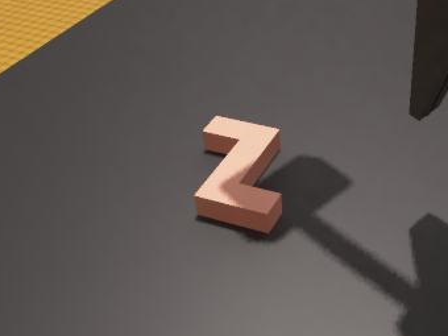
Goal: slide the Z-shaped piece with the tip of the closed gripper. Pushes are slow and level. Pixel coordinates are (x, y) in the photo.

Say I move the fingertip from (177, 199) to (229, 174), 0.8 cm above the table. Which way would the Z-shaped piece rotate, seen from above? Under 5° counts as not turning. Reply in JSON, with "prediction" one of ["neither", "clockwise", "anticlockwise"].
{"prediction": "anticlockwise"}
